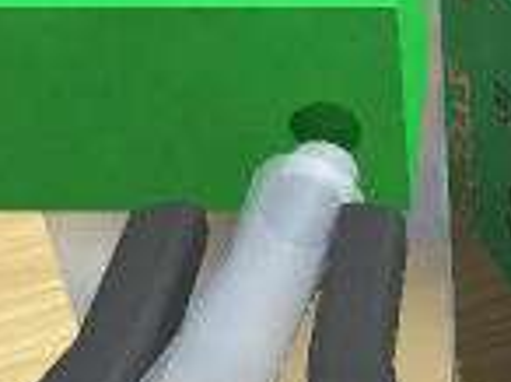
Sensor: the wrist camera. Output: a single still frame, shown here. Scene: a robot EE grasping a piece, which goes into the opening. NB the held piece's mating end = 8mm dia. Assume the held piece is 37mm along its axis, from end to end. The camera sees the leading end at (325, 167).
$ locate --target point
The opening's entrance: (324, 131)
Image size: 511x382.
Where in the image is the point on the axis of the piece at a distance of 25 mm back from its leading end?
(236, 342)

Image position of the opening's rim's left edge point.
(288, 123)

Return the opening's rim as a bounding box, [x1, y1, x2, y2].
[288, 102, 361, 158]

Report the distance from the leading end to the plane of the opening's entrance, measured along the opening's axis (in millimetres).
11 mm

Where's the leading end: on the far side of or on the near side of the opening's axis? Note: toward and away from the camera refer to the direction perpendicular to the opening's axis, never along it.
near side

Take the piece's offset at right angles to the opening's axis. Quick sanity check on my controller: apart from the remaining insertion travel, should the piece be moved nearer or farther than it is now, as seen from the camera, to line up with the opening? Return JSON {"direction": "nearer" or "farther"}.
{"direction": "farther"}

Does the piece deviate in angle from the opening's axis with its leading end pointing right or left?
right
